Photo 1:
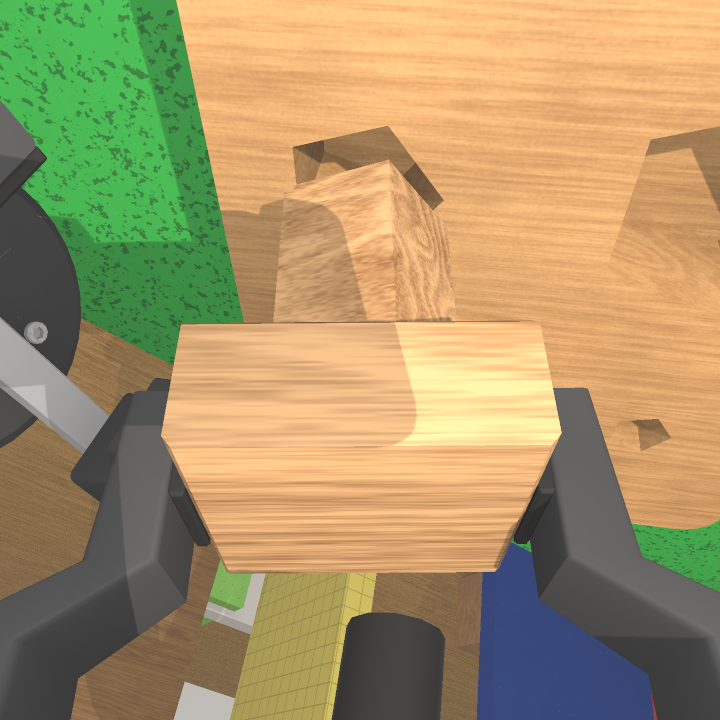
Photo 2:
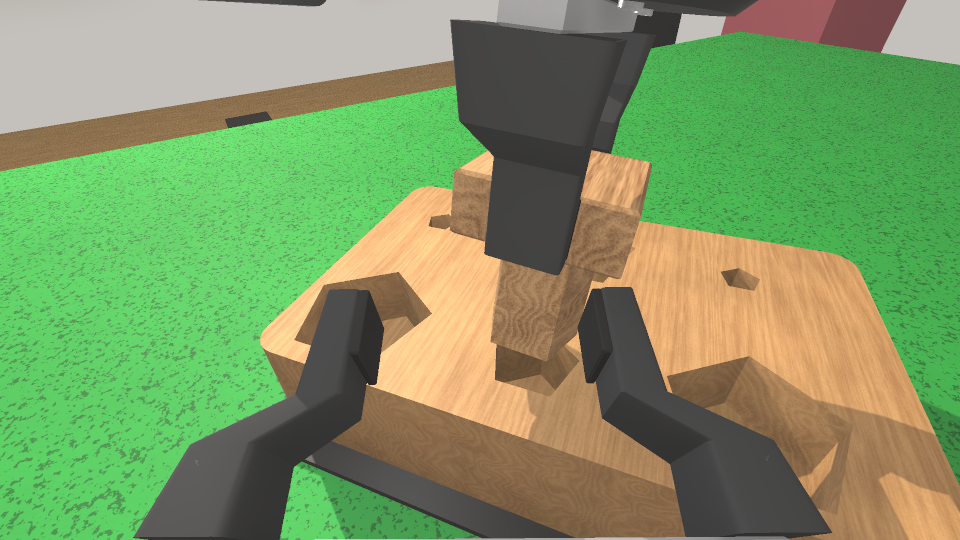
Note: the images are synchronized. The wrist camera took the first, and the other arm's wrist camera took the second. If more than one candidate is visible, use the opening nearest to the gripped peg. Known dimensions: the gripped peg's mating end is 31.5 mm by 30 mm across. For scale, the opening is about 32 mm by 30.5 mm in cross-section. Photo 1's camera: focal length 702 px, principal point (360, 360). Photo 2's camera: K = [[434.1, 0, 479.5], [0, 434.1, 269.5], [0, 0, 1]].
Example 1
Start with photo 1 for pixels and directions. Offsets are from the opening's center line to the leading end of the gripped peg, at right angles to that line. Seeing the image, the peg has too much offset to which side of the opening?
The right

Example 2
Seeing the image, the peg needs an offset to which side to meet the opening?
The left

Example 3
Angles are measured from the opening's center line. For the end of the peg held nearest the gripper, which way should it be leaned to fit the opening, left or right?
left

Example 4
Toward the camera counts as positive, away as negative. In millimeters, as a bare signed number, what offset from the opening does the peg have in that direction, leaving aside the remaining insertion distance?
2.7

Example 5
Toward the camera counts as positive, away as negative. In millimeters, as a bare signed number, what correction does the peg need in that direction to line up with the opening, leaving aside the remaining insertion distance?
-2.7

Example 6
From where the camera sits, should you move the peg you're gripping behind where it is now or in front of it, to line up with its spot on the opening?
Behind

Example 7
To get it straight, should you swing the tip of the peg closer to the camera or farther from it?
farther
